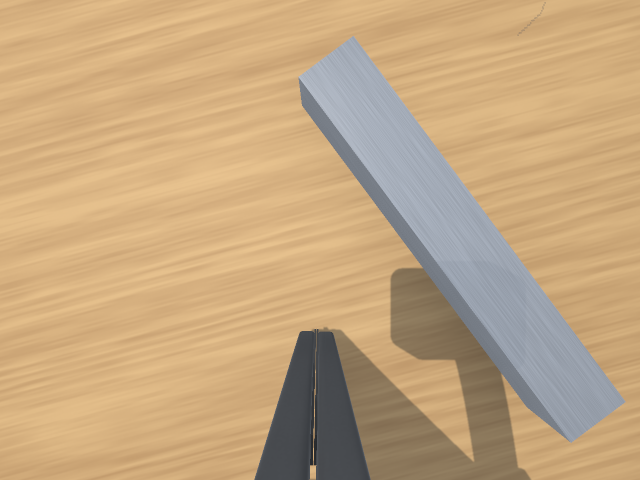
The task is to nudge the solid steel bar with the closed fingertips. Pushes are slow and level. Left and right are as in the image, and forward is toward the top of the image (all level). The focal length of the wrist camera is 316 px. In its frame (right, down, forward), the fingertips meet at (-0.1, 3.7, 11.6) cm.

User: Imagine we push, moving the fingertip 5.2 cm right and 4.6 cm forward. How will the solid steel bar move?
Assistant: It slides, and turns clockwise by about 20° (seen from above).
